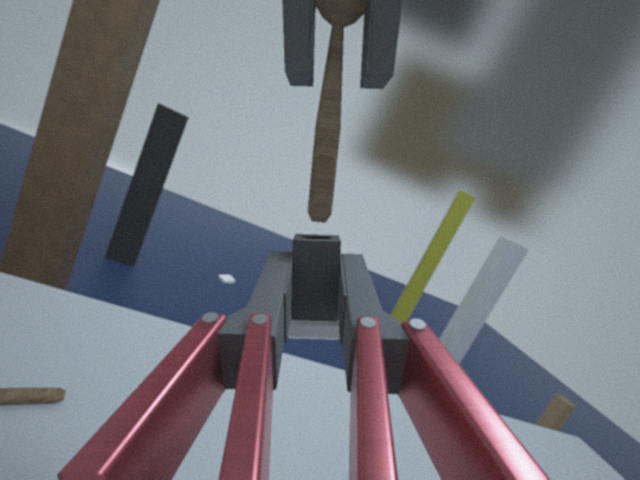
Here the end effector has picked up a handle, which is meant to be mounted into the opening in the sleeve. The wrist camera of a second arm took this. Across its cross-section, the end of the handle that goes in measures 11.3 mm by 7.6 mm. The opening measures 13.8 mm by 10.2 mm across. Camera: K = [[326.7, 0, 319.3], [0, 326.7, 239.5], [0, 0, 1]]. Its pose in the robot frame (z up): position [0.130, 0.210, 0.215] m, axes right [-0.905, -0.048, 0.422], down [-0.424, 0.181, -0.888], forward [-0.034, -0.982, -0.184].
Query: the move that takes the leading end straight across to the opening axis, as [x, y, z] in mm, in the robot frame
[0.3, 2.8, -0.1]
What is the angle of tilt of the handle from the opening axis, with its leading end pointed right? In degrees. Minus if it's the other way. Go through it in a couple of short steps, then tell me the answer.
Leading end at (318, 221)
50 mm back along its center line: (330, 105)
If it were straight, that would be at (322, 105)
The difference has a component of 7.5 px right
At about 2.35 px/mm, that's 7.5 / 2.35 = 3.2 mm
Its back end leans asin(3.2 / 50) = 4° that way, so its leading end points left
So: -4
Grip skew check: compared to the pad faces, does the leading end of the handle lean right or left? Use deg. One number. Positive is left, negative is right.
+4
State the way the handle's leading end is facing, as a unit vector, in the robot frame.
[-0.33, 0.01, -0.94]
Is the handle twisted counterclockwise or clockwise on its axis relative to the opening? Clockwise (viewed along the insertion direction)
counterclockwise
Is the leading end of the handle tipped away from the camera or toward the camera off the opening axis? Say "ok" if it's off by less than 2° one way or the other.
ok
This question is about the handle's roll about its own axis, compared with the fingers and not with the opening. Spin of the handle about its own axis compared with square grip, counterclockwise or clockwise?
counterclockwise
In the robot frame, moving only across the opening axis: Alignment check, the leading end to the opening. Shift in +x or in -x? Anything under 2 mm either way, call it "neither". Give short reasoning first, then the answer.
Move right ≈ -0.5 mm, along [-0.92, -0.05, 0.39]
Move away from the camera ≈ -2.8 mm, along [0.04, -1.00, -0.02]
x: -0.5 × -0.92 + -2.8 × 0.04 = 0.3 mm
So: neither
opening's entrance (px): (317, 237)
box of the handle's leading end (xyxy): [311, 220, 326, 222]
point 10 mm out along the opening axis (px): (317, 215)
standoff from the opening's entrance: 6.7 mm
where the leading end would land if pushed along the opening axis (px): (318, 236)
